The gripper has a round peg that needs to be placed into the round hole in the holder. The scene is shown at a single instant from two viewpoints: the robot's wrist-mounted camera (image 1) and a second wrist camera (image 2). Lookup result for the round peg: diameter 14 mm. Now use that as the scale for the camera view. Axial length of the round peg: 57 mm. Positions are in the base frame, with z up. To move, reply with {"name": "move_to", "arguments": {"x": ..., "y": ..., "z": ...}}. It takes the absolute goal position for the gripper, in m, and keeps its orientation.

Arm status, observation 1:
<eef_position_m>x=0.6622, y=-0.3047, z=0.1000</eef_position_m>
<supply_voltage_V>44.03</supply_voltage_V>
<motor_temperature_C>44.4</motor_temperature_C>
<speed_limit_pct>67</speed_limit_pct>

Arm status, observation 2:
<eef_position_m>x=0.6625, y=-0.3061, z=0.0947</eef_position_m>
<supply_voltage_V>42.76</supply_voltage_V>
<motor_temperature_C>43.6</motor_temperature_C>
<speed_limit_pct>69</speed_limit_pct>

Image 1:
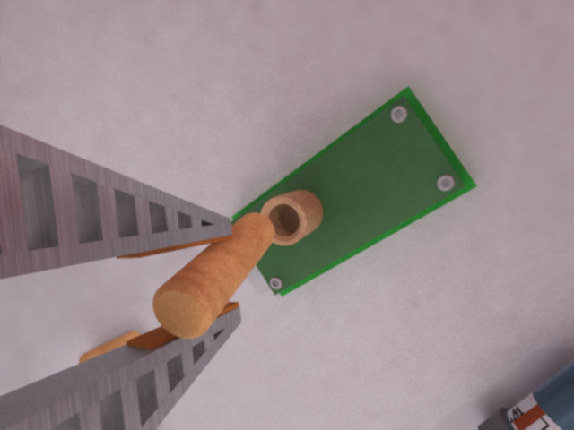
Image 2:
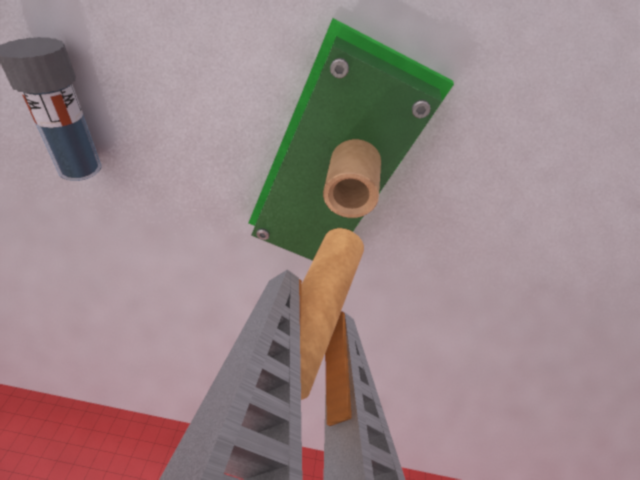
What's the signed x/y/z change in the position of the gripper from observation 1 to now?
x=0.0003, y=-0.0014, z=-0.0053
